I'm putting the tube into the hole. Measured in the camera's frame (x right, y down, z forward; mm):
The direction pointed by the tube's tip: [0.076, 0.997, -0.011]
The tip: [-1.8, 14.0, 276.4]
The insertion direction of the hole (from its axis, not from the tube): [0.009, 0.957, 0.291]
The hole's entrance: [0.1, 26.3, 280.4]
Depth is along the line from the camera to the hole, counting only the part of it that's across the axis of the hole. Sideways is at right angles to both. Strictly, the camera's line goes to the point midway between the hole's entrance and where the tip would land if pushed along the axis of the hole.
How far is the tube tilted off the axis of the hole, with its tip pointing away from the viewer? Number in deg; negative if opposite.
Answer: -18

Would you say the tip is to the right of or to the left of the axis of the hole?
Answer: Left

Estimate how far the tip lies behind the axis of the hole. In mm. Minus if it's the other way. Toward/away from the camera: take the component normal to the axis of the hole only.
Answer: -0.2

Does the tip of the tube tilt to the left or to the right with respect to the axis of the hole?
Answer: Right
